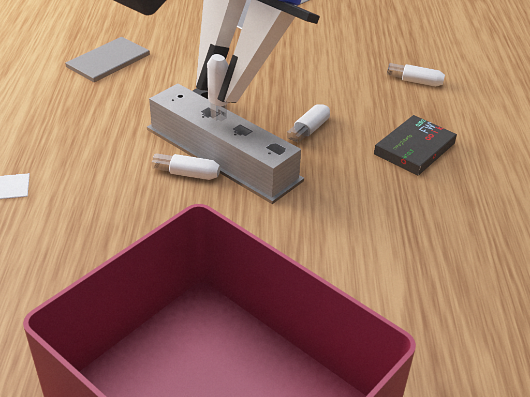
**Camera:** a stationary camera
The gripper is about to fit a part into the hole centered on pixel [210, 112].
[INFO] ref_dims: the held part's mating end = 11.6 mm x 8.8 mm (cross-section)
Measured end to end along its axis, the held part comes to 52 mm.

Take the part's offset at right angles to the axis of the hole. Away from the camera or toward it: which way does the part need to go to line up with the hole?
away

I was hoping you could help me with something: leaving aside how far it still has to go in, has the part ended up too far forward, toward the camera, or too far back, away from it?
forward

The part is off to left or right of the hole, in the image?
Right

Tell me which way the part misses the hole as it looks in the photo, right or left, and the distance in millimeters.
Right, 6.4 millimeters
